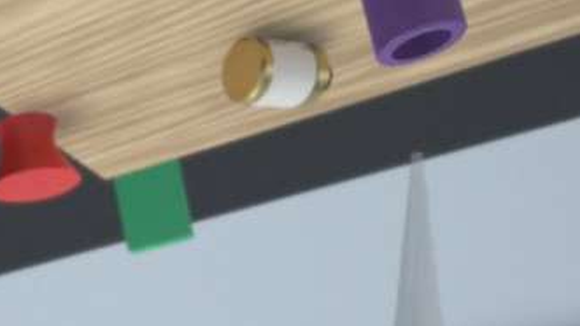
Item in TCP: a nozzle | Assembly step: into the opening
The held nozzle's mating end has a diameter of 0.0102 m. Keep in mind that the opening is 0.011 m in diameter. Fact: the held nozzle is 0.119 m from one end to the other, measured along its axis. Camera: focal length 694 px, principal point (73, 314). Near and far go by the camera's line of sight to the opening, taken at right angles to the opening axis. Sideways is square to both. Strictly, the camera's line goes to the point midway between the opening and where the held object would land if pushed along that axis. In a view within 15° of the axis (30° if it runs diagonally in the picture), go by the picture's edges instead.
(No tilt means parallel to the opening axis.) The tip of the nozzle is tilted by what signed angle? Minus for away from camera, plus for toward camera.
-8°
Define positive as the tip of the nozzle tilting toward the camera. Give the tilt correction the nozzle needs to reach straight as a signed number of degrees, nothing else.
8
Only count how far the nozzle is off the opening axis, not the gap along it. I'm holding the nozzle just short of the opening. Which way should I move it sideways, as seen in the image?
Right.
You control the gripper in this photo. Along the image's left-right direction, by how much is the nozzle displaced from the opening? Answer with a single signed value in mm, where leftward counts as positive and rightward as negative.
+5.7 mm
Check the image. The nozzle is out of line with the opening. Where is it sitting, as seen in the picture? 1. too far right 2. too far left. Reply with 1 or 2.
2
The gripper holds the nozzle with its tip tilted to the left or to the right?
The tip is tilted to the right.
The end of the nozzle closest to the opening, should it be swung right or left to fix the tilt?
It should be swung left.
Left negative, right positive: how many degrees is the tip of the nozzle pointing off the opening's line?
12°
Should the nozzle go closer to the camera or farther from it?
Closer
